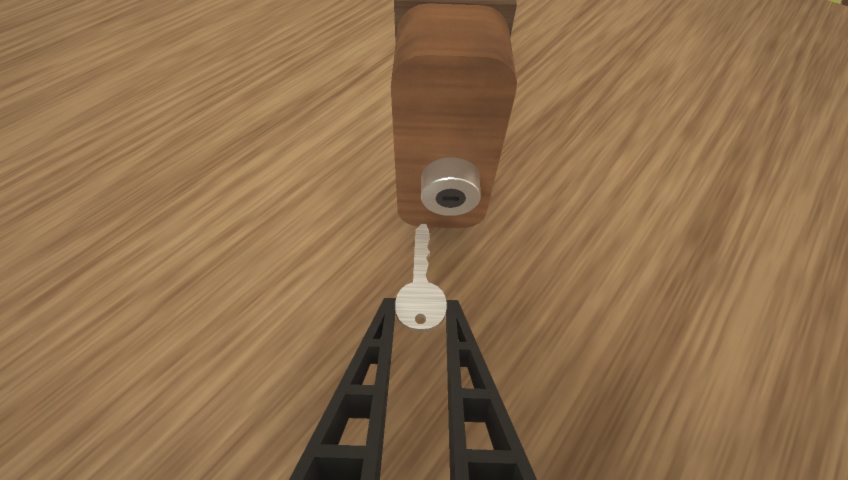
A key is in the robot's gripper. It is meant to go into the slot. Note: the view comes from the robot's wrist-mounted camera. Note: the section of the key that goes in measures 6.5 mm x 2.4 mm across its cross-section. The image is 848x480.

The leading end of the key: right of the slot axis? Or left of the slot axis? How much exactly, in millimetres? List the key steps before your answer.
Tip at (423, 225), slot at (450, 198)
Gap along the axis ≈ 9.1 mm
Pushed straight in, it lands at (424, 208)
Its miss has a component of 26.3 px left
Scale that way ≈ 2.38 px/mm
Offset = 26.3 / 2.38 = 11.1 mm
=> Left, 11.1 mm
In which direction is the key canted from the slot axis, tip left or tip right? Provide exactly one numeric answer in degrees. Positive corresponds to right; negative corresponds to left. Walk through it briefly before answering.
Tip at (423, 225)
30 mm back along its center line: (421, 290)
If it were straight, that would be at (421, 290)
The difference has a component of 0.1 px right
At about 2.66 px/mm, that's 0.1 / 2.66 = 0.0 mm
Its rear end leans asin(0.0 / 30) = 0° that way
=> 0
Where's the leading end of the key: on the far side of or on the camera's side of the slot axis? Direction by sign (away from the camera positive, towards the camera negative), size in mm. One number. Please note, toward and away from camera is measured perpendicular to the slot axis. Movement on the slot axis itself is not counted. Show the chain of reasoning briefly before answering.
Tip at (423, 225), slot at (450, 198)
Gap along the axis ≈ 9.1 mm
Pushed straight in, it lands at (424, 208)
Its miss has a component of 10.0 px away from the camera
Scale that way ≈ 1.48 px/mm
Offset = 10.0 / 1.48 = 6.8 mm
=> +6.8
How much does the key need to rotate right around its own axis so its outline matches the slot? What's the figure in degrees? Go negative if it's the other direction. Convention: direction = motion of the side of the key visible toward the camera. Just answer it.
0
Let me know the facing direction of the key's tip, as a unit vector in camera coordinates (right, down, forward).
[0.03, -0.84, 0.55]
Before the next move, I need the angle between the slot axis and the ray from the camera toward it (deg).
51 degrees
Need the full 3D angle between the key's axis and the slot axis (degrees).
0 degrees
